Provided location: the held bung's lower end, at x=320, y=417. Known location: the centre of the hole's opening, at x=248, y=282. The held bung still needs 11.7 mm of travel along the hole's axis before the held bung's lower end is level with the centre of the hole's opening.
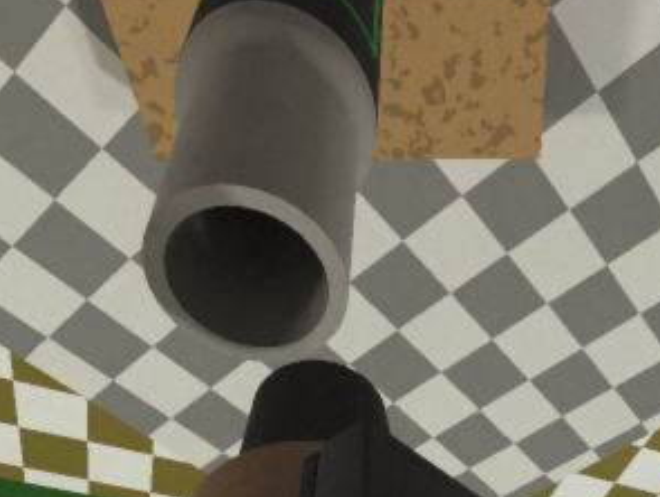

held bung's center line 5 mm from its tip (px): x=320, y=444
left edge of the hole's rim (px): x=163, y=261
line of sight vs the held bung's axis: 36 degrees
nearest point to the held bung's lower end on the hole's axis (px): x=236, y=349
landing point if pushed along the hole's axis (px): x=326, y=352
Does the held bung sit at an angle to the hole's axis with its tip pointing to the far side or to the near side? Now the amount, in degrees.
8 degrees to the far side
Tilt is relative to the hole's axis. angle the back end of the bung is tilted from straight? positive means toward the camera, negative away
+8°
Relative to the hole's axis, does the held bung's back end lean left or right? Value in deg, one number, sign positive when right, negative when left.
2
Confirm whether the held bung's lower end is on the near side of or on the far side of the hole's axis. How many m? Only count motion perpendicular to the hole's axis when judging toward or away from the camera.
0.0073 m to the far side
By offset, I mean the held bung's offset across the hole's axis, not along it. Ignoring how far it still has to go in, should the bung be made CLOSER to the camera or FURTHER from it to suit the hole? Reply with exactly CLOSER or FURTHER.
CLOSER
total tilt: 8 degrees
